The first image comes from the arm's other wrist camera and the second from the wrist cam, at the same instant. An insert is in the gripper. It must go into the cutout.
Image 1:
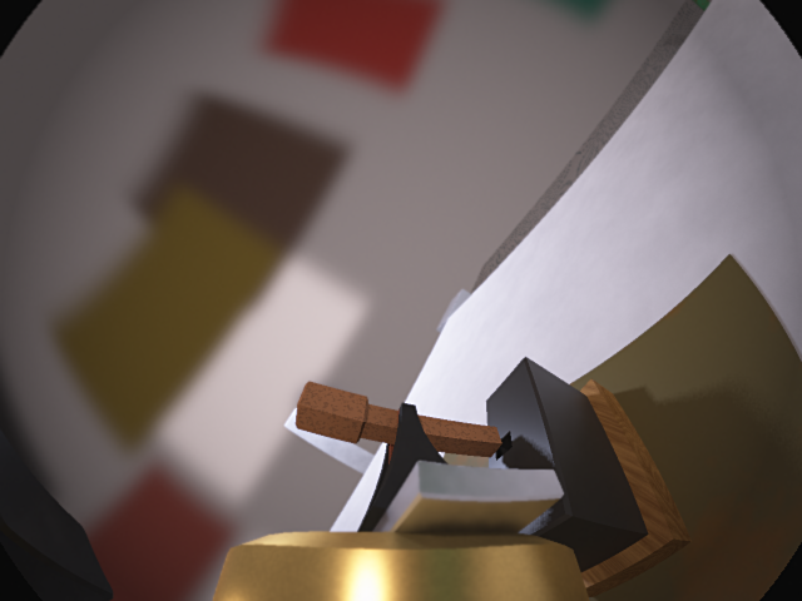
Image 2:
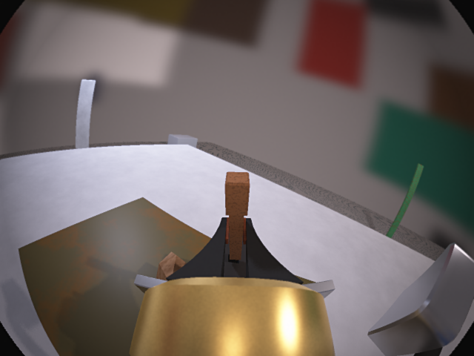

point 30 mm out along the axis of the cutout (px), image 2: (242, 232)
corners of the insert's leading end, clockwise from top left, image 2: (230, 250), (240, 250), (240, 259), (229, 259)
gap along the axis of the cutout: 5.3 mm
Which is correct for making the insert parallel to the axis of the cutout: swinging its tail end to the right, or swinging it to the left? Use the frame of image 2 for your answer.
right
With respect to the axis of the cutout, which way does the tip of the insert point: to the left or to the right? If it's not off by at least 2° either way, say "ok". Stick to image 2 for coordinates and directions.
right
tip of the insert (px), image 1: (493, 442)
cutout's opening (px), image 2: (233, 258)
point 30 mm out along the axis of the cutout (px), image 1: (444, 415)
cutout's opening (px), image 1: (503, 445)
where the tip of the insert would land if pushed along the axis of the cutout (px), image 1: (503, 446)
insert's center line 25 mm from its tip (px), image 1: (437, 435)
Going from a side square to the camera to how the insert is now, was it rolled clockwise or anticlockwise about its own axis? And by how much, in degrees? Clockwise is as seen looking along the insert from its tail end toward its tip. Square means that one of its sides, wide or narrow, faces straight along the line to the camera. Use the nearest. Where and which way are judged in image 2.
Can't tell exactly from this view: somewhere between 12° clockwise and 20° anticlockwise. A closer look or another angle would help.
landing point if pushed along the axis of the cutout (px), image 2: (234, 259)
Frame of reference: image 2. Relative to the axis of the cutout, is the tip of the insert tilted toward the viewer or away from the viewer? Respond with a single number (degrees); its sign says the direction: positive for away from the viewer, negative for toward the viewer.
16
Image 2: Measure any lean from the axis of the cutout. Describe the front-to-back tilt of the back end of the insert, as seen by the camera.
Leaning toward the camera
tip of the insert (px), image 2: (235, 255)
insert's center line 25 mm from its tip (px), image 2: (235, 237)
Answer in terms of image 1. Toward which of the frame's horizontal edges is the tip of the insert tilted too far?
Toward the top edge
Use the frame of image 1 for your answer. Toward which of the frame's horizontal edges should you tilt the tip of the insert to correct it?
Toward the bottom edge
